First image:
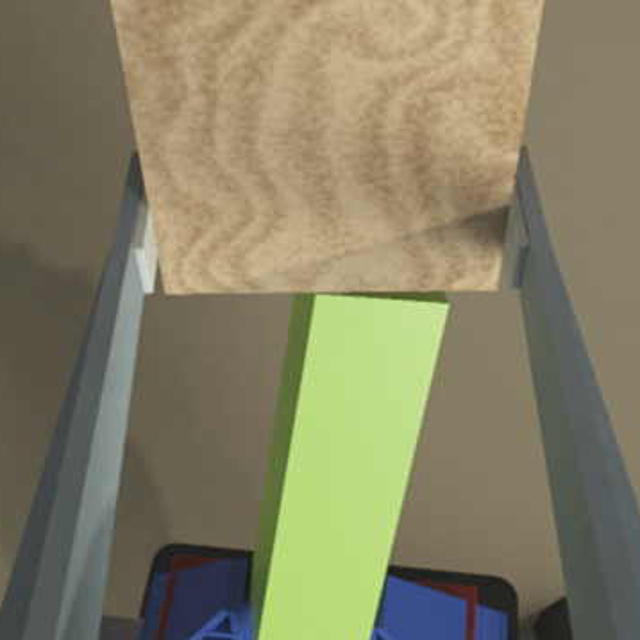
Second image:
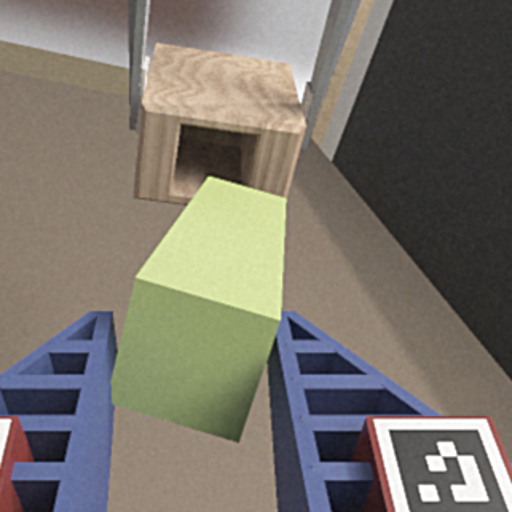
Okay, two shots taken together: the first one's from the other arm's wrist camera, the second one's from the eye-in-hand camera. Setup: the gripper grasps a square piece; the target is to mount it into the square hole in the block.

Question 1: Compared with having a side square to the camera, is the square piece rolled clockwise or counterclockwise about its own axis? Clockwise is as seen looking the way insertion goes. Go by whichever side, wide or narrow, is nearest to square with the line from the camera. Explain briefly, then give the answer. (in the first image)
Across its leading end, its midline runs from (309,261) to (435,271)
Square to the camera, that would run from (310,253) to (436,278)
So it's rolled about 14° clockwise
Answer: clockwise

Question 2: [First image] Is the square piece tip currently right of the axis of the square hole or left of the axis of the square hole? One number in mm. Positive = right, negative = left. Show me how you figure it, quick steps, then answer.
Leading end at (373,266), square hole at (324,224)
Gap along the axis ≈ 20.1 mm
Pushed straight in, it lands at (375,188)
Its miss has a component of 50.4 px right
Scale that way ≈ 5.69 px/mm
Offset = 50.4 / 5.69 = 8.9 mm
Answer: 8.9

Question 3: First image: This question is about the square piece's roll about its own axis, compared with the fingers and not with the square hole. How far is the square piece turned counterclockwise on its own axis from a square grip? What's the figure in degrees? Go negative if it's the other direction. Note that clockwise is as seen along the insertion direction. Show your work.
Across its leading end, its midline runs from (309,261) to (435,271)
Square in the fingers, that would run from (310,253) to (436,278)
So it's rolled about 14° clockwise
Answer: -14

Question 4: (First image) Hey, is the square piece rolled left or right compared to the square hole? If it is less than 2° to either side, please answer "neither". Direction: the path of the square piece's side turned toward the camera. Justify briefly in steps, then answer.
Across its leading end, its midline runs from (309,261) to (435,271)
Matched to the square hole, that would run from (309,258) to (436,273)
So it's rolled about 5° right
Answer: right

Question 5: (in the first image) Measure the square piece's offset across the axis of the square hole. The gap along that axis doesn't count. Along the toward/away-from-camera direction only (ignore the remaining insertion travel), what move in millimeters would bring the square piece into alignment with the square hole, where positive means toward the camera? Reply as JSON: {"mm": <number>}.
{"mm": 9.2}

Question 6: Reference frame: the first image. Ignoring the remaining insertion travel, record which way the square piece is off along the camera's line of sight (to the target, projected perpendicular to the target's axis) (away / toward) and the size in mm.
Away, 9.2 mm

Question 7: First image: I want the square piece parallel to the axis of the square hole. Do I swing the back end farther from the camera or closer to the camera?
farther

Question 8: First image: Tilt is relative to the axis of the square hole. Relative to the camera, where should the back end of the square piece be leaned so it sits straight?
Away from the camera
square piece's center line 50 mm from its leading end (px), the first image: (334,467)
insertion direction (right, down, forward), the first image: [-0.02, -0.70, -0.71]
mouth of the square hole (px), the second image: (213,165)
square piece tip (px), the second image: (236,225)
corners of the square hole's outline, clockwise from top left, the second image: (180,124), (258,136), (243,203), (171,192)
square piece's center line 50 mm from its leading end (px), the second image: (219,274)
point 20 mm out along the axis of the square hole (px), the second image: (212,196)
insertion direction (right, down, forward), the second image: [0.04, -0.62, 0.78]
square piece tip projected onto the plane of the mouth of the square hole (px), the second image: (235,192)
